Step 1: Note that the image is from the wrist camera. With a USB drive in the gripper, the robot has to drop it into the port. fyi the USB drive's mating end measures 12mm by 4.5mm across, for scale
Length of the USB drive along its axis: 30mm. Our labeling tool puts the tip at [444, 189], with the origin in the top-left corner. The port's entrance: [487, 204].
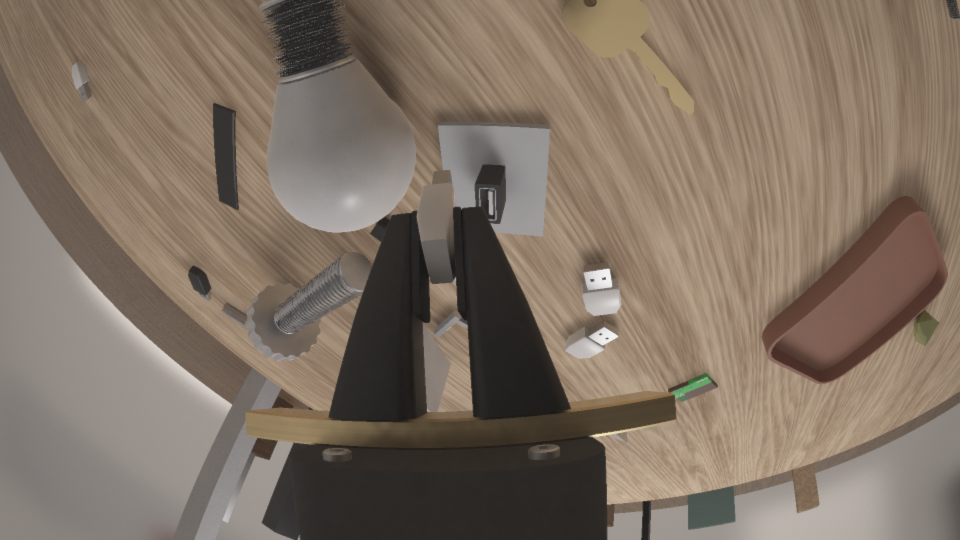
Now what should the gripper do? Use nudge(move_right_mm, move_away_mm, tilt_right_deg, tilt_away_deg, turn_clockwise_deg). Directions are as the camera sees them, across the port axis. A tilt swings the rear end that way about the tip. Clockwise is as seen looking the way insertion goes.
nudge(13.8, 14.9, -11, 6, 2)
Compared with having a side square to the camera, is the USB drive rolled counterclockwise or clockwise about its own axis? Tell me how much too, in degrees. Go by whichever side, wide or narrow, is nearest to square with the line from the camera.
12.7° counterclockwise
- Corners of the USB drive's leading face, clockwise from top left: [433, 170], [450, 169], [455, 207], [439, 208]
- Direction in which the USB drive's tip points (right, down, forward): [-0.03, -0.68, 0.74]
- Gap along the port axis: 0.0223 m
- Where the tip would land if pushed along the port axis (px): [463, 154]
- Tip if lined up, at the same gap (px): [475, 245]
